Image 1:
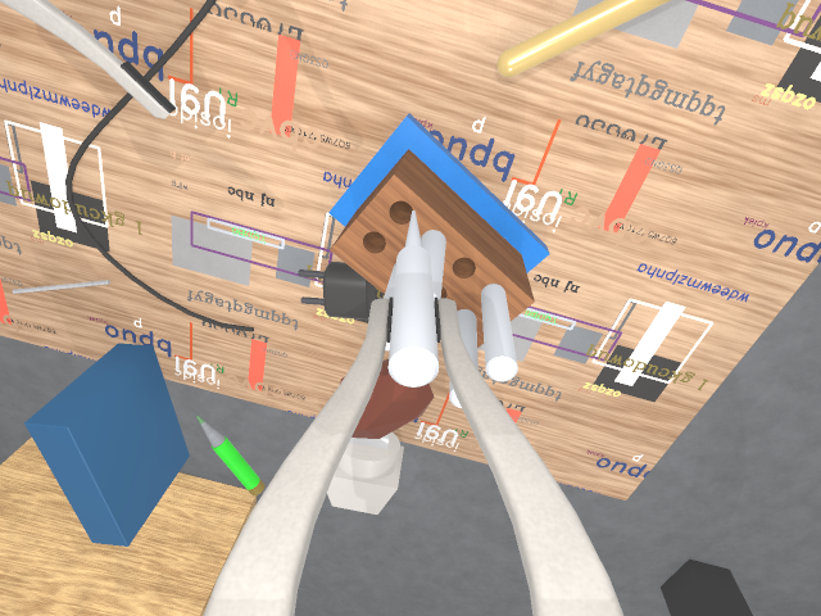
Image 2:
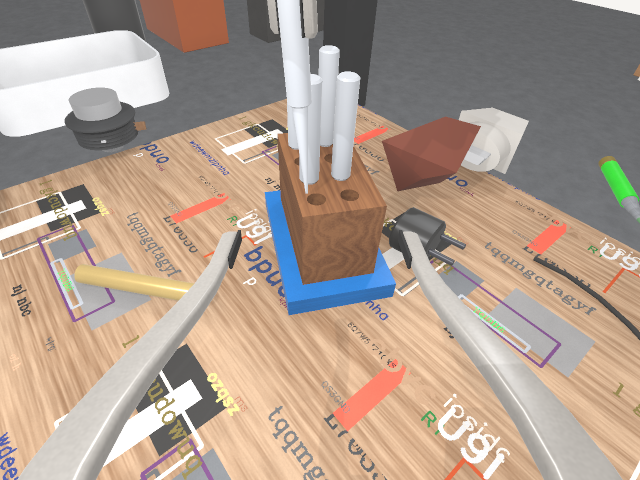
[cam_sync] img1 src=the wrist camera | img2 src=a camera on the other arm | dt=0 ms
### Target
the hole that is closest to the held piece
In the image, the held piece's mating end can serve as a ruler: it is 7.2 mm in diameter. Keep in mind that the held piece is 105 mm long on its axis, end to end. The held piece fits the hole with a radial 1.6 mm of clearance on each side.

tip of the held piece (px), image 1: (413, 212)
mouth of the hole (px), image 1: (401, 212)
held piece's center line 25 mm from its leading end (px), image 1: (413, 234)
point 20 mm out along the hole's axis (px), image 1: (395, 229)
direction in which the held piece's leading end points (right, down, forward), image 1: [0.00, -0.51, 0.86]
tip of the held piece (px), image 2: (306, 192)
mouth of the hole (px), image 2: (316, 199)
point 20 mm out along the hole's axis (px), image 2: (317, 167)
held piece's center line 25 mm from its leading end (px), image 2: (303, 150)
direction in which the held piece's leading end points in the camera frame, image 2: [0.04, 0.76, 0.65]
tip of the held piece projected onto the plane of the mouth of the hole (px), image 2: (306, 196)
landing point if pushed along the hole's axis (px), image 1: (414, 210)
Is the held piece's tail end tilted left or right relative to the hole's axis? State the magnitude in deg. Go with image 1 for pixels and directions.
6 degrees right
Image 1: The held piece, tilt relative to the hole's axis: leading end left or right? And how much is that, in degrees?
6 degrees left
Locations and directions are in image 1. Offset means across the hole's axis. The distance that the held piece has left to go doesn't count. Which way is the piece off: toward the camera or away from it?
Toward the camera, 3.1 mm.
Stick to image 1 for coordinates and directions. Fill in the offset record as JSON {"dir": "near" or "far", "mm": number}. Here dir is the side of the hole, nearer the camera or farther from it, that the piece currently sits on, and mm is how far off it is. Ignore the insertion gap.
{"dir": "near", "mm": 3.1}
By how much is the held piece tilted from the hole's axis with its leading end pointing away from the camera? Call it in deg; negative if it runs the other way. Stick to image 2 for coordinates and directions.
-4
